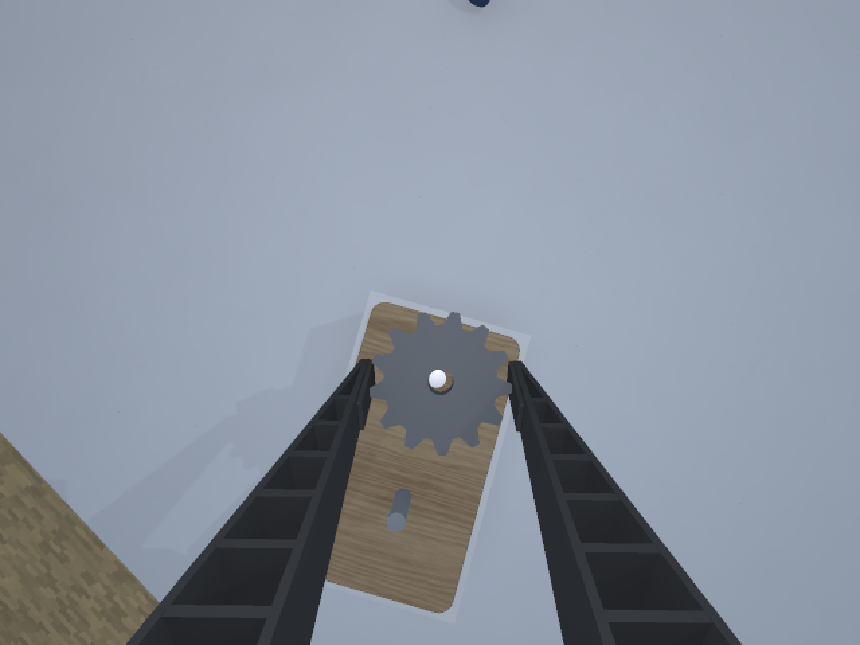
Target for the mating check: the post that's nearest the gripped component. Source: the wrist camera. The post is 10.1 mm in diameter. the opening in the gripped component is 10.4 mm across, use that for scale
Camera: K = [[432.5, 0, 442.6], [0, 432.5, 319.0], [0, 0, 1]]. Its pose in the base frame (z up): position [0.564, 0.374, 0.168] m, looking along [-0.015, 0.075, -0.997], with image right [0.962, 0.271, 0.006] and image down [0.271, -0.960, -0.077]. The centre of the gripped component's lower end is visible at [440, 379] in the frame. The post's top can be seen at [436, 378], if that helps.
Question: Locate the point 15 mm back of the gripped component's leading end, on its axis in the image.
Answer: [440, 381]

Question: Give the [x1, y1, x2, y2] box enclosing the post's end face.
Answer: [427, 369, 446, 387]

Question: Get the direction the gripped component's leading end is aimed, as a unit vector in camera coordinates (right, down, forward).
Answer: [0.00, 0.08, 1.00]

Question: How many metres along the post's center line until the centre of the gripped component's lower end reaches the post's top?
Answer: Can't tell exactly when looking along the axis: about 0.0240 to 0.0490 m. A look from the side would settle it.

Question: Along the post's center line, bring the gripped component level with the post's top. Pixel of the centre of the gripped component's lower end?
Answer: [440, 374]

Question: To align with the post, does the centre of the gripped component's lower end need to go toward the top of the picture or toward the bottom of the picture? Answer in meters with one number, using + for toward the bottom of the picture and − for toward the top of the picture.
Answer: +0.0021

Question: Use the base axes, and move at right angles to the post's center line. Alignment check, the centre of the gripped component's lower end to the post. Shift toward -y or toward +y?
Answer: -y

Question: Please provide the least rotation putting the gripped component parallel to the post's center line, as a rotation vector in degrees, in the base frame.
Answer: [0, 0, 0]

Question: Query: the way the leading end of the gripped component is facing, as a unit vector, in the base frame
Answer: [0.00, 0.00, -1.00]

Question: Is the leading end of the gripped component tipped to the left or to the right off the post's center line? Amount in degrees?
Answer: 0°

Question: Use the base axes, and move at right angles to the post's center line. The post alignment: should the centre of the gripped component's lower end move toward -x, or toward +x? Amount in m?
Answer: -x, 0.0015 m
